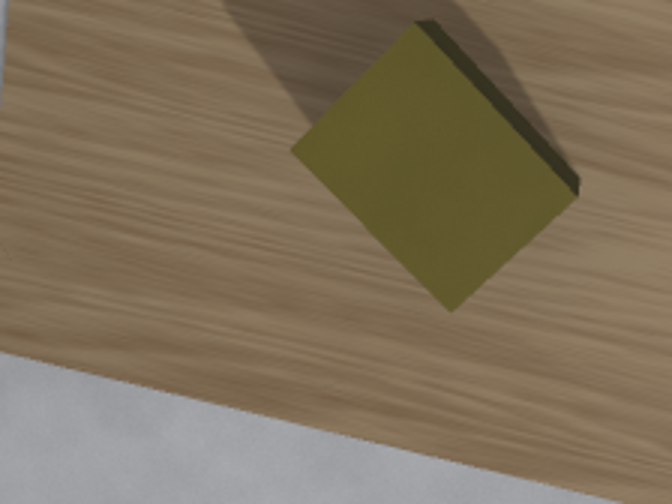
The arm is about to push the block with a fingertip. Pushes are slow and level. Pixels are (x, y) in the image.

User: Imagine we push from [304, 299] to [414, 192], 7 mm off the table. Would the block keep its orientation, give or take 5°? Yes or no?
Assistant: Yes
